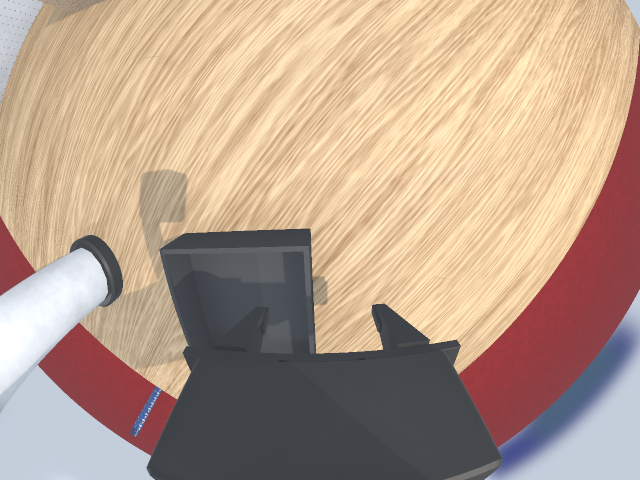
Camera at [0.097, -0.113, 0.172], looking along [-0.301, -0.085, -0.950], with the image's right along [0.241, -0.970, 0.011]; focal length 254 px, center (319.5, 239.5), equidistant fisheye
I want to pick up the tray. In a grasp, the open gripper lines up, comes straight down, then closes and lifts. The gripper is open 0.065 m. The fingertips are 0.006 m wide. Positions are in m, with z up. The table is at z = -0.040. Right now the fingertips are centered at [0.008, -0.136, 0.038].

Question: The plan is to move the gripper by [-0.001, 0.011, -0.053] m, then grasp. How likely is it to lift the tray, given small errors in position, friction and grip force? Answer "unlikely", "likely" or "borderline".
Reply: likely
